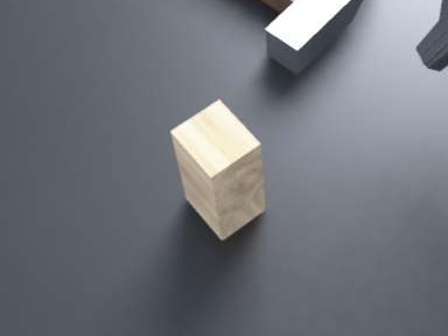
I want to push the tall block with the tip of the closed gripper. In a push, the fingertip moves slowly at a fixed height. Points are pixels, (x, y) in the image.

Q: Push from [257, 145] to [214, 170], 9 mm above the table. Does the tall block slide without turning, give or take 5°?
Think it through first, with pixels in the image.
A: In the image, it goes mostly left.
The center of mass is at [220, 173]. Projected to the push's height, it's at [224, 196].
The push's line passes above the center of mass.
Pushing left, above the center of mass, turns it counterclockwise.
Answer: No.
